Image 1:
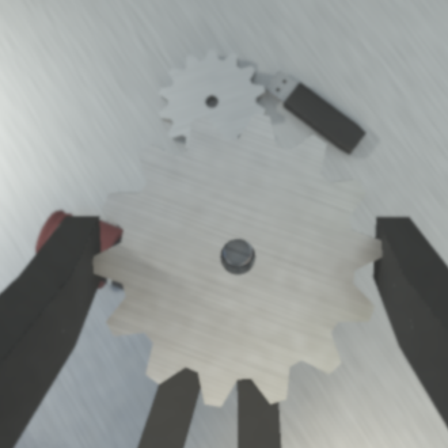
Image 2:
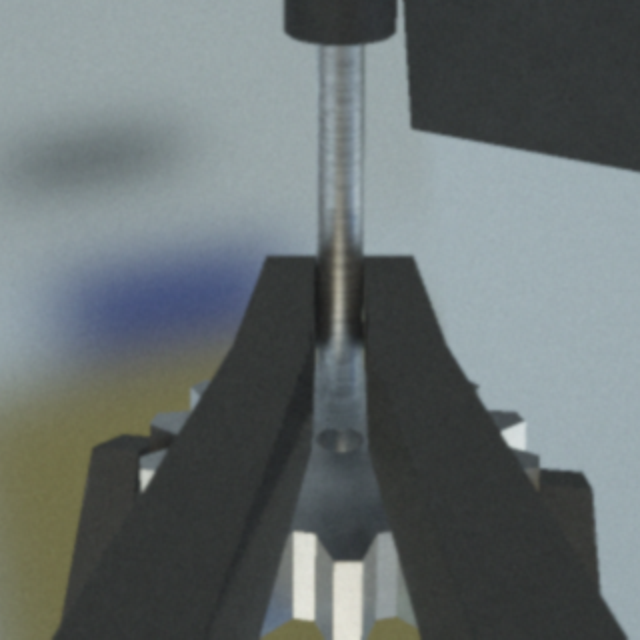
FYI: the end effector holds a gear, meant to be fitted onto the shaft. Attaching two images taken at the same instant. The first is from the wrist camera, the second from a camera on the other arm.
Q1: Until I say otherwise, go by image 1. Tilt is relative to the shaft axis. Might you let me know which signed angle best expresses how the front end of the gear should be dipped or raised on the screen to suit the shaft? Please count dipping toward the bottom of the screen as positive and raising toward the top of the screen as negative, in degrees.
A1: +4.6°
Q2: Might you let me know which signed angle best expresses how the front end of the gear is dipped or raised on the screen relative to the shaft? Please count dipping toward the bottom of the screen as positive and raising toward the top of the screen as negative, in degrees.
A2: -4.6°
